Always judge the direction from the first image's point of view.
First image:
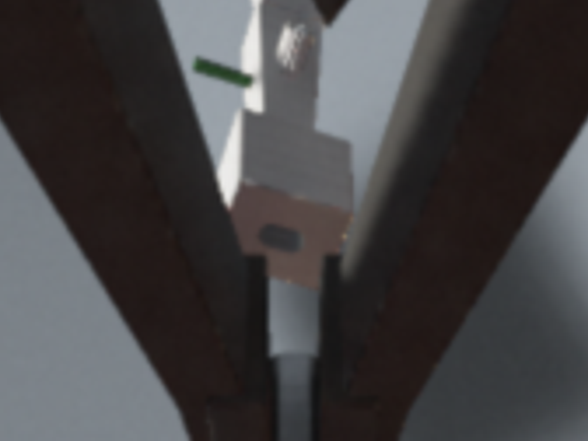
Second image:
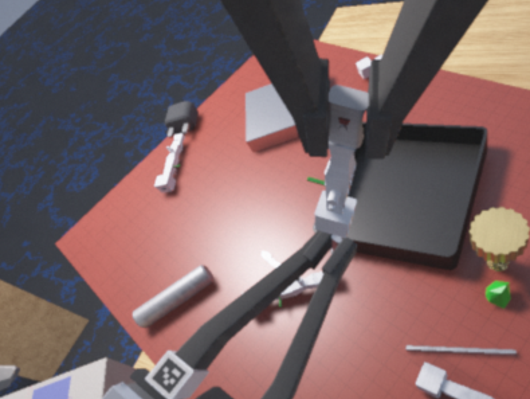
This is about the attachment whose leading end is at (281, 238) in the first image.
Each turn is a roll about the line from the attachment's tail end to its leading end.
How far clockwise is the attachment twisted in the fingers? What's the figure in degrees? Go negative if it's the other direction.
-14
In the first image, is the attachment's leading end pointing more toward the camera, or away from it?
Toward
